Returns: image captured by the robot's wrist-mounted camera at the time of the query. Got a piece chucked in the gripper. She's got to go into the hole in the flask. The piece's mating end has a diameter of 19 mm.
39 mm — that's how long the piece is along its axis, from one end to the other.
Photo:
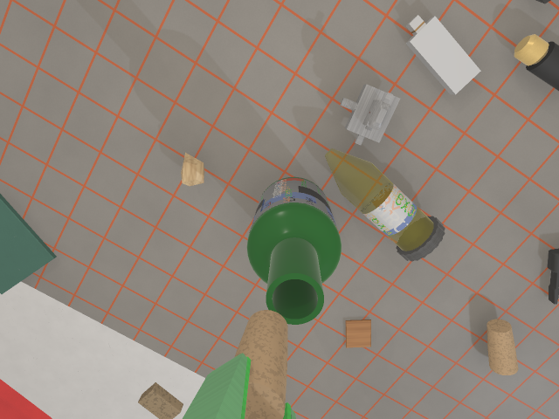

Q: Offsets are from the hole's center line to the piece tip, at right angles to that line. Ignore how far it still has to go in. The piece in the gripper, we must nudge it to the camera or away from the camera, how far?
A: To the camera, 7.5 mm.

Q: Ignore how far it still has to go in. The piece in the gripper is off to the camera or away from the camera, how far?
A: Away from the camera, 7.5 mm.

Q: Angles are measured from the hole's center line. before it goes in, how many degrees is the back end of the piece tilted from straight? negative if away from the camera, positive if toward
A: -3°

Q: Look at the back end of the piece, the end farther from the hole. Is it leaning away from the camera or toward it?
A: Away

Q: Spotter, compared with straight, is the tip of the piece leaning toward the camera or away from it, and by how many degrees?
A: Toward the camera, 3°

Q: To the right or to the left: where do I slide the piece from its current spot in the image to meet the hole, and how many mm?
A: To the right, 10.8 mm

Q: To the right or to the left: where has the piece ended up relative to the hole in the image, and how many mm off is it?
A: To the left, 10.8 mm

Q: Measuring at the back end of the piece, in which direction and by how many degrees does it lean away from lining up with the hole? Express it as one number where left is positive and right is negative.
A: +3°

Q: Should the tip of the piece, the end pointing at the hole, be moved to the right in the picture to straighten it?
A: No

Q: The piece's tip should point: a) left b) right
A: a
